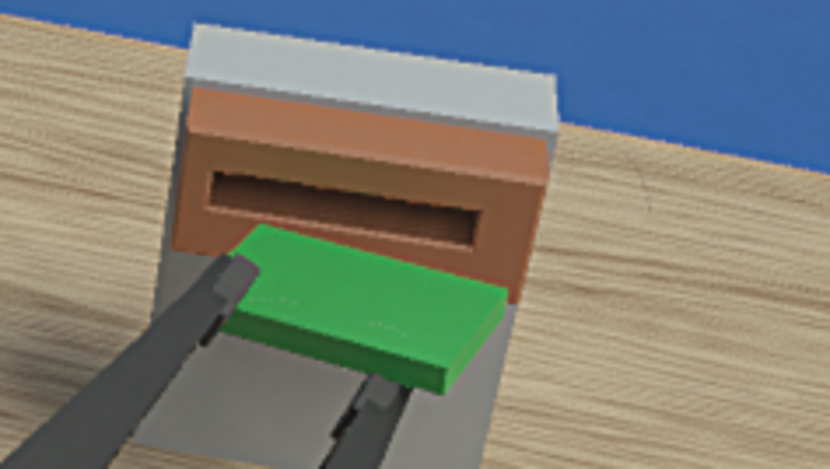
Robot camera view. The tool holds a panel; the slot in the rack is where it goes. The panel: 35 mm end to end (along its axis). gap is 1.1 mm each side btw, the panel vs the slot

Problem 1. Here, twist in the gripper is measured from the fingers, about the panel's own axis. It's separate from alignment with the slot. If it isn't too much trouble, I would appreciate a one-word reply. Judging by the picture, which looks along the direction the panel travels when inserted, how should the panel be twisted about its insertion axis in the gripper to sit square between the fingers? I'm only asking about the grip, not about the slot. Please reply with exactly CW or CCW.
CW
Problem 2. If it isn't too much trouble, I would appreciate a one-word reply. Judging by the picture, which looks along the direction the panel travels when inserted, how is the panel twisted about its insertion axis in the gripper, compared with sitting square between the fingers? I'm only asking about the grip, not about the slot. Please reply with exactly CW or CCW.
CCW
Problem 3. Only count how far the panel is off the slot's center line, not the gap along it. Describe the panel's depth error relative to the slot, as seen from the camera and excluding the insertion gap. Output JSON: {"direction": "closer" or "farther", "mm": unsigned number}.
{"direction": "farther", "mm": 4.3}
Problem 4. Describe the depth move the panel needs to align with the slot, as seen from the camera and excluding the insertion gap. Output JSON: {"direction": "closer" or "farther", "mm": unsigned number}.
{"direction": "closer", "mm": 4.3}
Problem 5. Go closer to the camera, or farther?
Closer.
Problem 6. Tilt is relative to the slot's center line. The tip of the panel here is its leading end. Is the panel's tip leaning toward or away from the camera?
It's leaning away from the camera.
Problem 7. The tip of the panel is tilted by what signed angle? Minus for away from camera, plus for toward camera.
-6.8°
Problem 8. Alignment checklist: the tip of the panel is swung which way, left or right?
right
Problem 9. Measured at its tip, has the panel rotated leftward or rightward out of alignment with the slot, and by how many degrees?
Rightward, 19.0°
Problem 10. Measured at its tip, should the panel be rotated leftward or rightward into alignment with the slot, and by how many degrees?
Leftward, 19.0°
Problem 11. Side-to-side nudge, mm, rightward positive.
-7.9 mm
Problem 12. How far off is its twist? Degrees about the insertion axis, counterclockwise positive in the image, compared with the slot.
+4.0
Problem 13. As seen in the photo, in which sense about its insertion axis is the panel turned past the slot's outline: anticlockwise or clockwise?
anticlockwise
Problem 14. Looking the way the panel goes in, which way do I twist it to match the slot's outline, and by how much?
Clockwise, 4.0°
